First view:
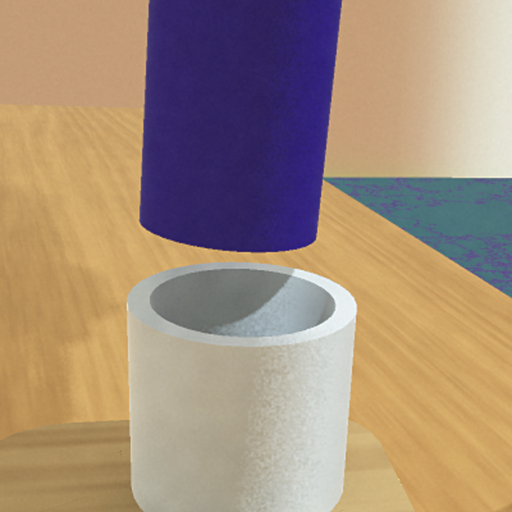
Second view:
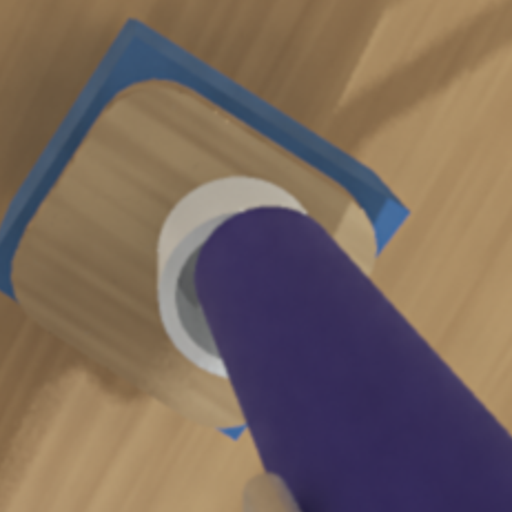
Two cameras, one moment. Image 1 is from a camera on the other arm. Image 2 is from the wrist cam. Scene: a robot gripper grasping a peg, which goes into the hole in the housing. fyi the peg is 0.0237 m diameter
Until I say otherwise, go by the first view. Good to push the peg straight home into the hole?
No. Tilt the peg's rear end 3.1° left and 3.0° toward the camera, pivoting on its leading end. Move the peg 2.2 mm right and 6.0 mm toward the camera. Then push it straight in.
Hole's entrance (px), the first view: (244, 300)
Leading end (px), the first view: (229, 226)
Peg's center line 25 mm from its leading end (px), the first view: (244, 37)
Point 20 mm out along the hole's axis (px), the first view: (248, 153)
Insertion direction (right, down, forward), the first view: [-0.10, 0.91, 0.41]
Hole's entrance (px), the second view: (248, 296)
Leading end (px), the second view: (267, 276)
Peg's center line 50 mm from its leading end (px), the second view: (335, 386)
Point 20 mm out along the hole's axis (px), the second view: (257, 334)
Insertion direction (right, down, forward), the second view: [0.16, -0.26, 0.95]
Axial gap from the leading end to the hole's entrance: 8.3 mm
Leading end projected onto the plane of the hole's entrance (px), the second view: (263, 263)
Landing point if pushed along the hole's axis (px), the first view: (228, 283)
